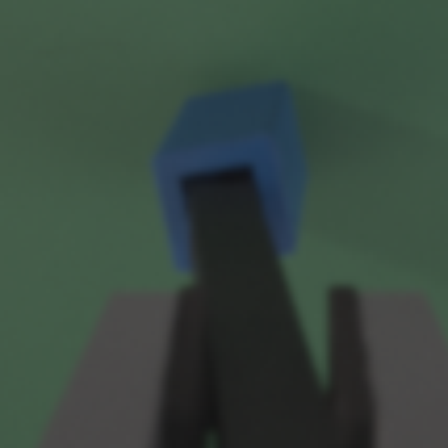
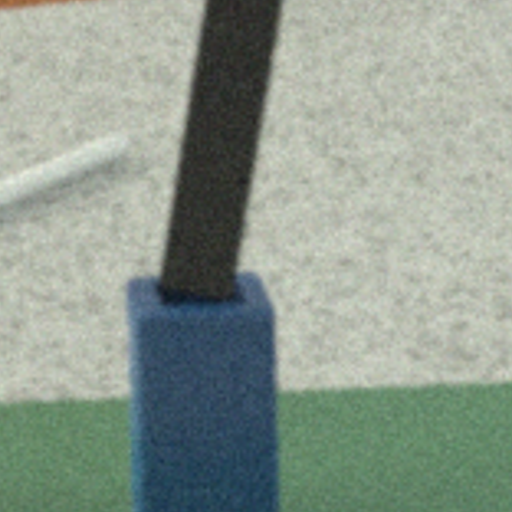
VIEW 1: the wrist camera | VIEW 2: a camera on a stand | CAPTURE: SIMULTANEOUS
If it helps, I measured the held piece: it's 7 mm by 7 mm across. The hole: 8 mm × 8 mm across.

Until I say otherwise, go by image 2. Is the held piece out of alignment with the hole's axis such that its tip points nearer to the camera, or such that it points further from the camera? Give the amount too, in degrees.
nearer, 1°
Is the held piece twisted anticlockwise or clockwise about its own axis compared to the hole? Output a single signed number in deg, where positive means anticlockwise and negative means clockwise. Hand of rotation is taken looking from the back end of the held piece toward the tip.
-12
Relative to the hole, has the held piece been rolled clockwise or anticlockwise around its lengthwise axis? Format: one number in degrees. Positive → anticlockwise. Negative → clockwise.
-12
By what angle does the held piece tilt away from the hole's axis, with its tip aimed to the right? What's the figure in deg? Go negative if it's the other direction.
-10
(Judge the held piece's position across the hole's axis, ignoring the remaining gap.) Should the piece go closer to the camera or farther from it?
Farther
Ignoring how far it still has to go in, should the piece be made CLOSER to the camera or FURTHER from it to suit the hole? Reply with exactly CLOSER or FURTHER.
FURTHER
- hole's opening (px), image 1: [223, 205]
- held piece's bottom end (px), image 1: [221, 215]
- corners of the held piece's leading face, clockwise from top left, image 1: [187, 183], [254, 181], [254, 246], [187, 248]
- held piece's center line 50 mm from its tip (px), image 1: [270, 438]
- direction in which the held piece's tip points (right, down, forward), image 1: [-0.10, -0.11, 0.99]
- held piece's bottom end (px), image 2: [196, 286]
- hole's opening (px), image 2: [199, 292]
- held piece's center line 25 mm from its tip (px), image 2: [238, 37]
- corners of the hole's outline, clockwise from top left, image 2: [154, 282], [235, 279], [245, 302], [162, 306]
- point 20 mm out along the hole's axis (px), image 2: [194, 93]
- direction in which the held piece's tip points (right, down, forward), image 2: [-0.13, 0.97, 0.20]
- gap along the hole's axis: 0.8 mm
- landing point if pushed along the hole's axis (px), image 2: [196, 294]
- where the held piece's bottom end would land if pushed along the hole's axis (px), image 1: [222, 212]
